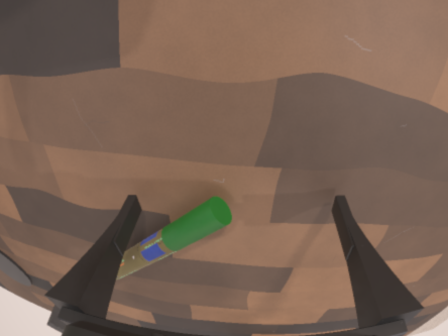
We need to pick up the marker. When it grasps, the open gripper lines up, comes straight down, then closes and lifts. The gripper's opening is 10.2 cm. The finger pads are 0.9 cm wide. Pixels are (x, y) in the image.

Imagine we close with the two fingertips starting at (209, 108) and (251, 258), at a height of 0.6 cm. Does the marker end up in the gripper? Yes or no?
No
